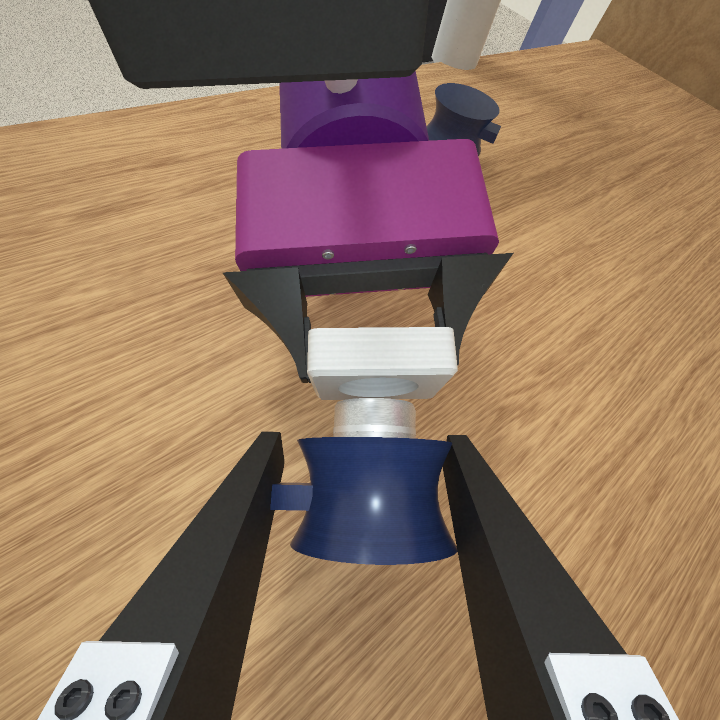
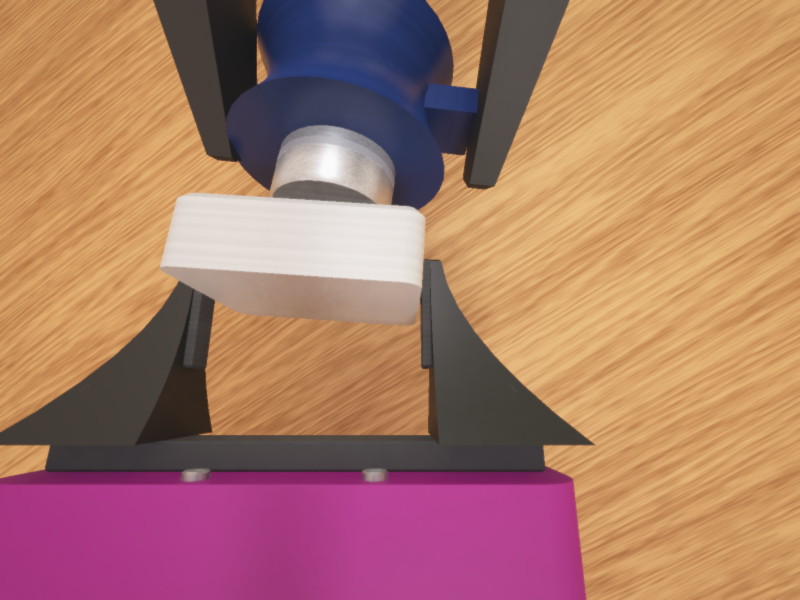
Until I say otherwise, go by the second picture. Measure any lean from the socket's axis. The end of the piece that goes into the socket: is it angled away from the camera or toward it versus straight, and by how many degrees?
Toward the camera, 2°
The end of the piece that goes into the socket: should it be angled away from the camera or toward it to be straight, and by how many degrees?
Away from the camera, 2°
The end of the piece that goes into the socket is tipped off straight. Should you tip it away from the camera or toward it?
away
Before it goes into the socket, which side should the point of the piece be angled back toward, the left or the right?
It should be angled back toward the right.
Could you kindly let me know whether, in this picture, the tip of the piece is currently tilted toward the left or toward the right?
The tip is tilted toward the left.
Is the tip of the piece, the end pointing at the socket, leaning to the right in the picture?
No
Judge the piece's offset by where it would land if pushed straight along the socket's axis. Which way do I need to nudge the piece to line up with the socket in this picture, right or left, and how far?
Left, 1.5 mm
